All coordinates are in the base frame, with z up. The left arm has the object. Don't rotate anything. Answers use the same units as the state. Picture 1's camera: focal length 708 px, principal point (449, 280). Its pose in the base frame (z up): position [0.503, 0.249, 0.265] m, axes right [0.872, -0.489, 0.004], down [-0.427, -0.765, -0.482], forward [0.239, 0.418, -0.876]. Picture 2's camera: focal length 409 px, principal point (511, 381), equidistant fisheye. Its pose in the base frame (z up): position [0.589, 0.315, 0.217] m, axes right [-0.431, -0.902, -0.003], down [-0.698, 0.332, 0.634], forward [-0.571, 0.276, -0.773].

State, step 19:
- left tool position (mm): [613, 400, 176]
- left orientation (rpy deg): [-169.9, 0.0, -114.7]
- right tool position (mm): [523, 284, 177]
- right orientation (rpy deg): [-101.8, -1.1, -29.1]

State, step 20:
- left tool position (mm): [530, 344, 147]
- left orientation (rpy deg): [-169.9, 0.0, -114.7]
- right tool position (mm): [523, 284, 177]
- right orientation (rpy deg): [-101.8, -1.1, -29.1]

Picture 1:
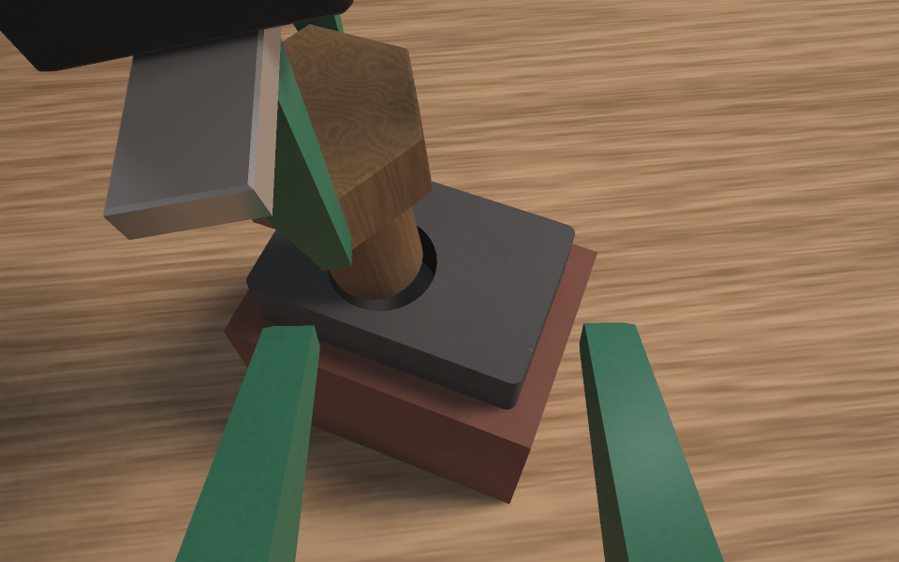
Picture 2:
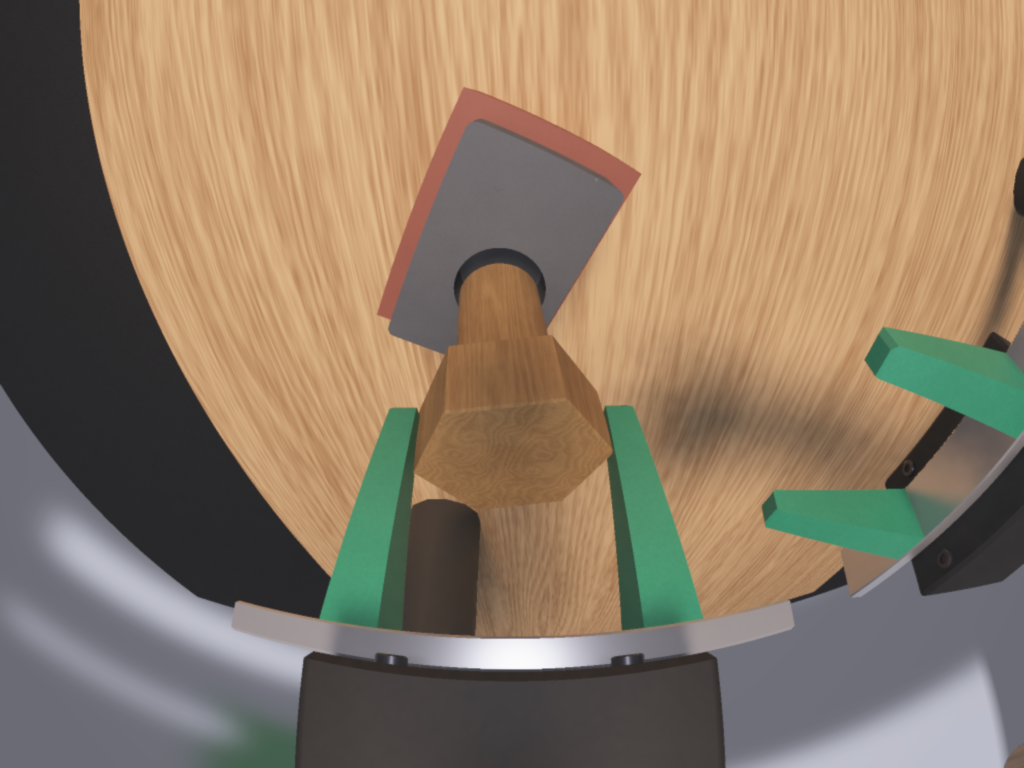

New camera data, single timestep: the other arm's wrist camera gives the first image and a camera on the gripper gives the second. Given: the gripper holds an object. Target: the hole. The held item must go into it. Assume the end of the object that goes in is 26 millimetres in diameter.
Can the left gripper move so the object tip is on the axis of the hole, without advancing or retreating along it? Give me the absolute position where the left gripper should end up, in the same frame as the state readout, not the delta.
[531, 343, 147]
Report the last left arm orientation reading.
[-169.9, 0.0, -114.7]
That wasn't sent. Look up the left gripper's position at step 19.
[613, 400, 176]
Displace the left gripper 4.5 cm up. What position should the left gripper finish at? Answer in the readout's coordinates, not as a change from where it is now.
[530, 344, 192]
